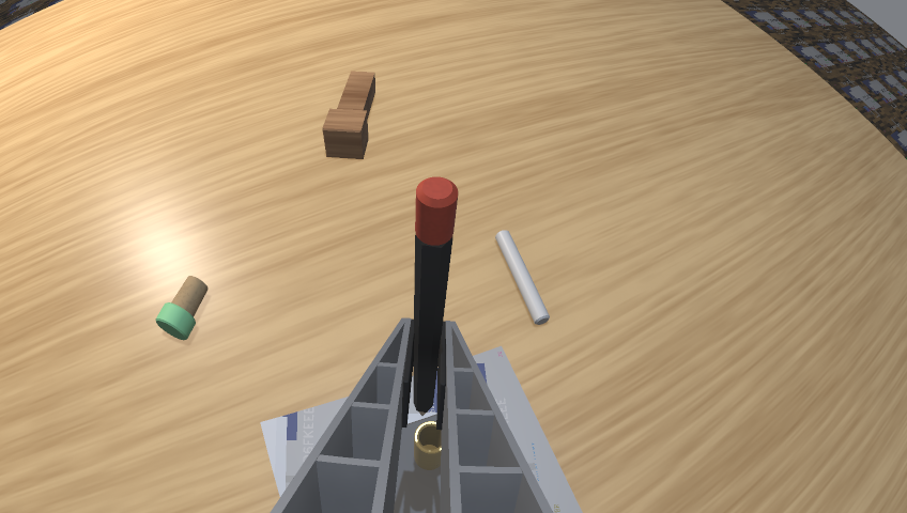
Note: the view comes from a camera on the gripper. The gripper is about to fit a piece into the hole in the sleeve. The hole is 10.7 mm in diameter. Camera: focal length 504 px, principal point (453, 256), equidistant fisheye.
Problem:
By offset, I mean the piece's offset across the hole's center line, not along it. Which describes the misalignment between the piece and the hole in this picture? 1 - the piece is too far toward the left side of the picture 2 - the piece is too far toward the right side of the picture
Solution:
1
